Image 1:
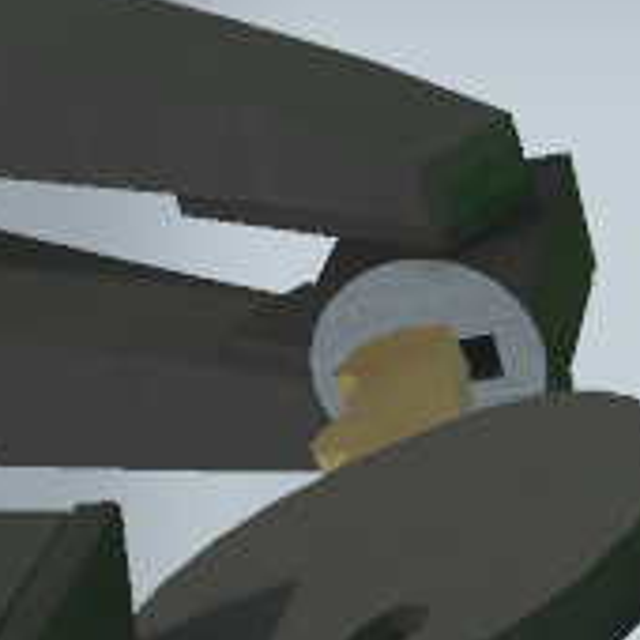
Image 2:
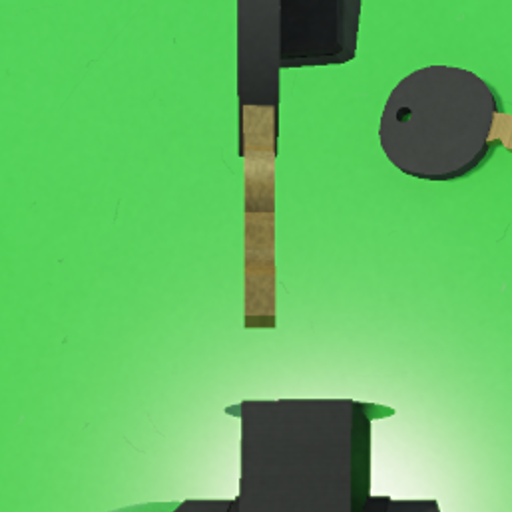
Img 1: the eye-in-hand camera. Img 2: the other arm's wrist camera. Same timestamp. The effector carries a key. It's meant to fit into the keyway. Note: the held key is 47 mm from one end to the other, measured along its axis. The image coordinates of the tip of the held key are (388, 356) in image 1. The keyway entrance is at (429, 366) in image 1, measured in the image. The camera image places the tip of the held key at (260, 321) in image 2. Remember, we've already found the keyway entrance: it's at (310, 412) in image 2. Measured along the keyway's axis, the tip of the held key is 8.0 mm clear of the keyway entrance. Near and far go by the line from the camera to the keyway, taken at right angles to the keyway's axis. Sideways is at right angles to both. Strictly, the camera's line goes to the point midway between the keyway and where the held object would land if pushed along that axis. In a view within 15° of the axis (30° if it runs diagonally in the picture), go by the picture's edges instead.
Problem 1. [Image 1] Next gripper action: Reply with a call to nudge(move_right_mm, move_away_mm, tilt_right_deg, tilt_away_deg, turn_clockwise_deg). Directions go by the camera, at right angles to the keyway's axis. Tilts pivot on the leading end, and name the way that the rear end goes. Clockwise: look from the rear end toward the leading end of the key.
nudge(2.4, 3.8, -8, 10, 11)
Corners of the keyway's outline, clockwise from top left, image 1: (352, 356), (493, 333), (504, 377), (364, 400)
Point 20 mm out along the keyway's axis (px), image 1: (369, 524)
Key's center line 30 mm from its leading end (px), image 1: (399, 559)
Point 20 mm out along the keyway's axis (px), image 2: (314, 188)
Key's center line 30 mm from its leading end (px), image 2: (257, 35)
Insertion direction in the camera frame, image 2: [0.02, 0.98, -0.18]
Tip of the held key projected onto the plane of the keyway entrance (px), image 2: (257, 412)
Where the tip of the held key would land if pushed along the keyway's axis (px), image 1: (411, 301)
